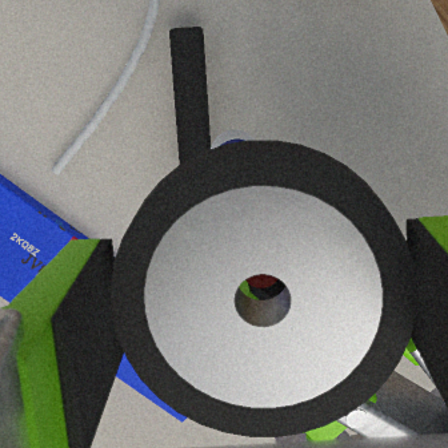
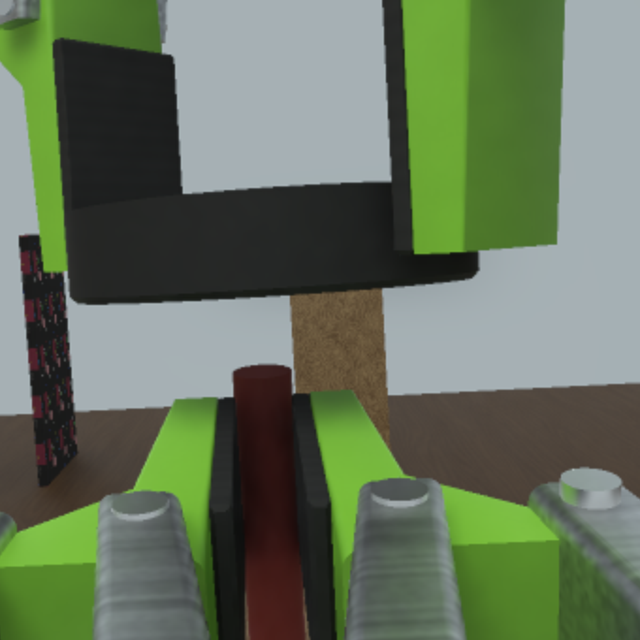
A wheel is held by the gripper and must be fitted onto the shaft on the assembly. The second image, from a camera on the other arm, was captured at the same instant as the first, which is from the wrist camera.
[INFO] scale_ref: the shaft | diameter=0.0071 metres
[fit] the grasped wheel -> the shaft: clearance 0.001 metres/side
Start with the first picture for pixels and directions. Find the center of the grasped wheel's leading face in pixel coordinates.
[261, 276]

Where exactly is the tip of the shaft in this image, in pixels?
[261, 271]

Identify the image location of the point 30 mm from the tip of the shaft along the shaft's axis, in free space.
[282, 362]

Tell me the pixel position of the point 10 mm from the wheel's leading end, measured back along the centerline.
[262, 299]

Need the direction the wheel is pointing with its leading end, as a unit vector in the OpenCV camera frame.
[0.03, -0.20, 0.98]

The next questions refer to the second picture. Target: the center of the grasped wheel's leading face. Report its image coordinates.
[272, 289]

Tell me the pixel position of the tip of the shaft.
[261, 371]

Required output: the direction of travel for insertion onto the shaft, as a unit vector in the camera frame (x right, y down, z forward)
[0.06, 0.99, 0.16]

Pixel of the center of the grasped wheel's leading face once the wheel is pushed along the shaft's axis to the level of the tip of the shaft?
[276, 364]

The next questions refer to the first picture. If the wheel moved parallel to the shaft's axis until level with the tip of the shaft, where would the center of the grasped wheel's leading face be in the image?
[256, 253]

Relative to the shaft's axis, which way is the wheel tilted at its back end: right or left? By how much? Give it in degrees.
Left, 4.1°

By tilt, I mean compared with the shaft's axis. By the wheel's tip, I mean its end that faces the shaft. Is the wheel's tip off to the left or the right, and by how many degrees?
The right, 4.1°

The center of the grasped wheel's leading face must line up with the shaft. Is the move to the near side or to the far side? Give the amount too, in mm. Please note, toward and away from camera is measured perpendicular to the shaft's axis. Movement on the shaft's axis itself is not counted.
Far side, 3.8 mm

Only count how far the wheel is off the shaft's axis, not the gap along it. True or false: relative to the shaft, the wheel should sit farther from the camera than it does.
True

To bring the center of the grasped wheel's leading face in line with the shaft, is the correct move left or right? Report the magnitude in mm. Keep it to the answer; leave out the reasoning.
Right, 0.2 mm

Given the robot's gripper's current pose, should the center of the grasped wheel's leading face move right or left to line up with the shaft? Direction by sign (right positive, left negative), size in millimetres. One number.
0.2

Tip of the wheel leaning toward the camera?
No

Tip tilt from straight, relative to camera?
5.7° away from the camera.

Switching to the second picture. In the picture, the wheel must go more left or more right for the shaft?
More left

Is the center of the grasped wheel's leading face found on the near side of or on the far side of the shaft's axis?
Far side

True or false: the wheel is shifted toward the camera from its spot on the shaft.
False
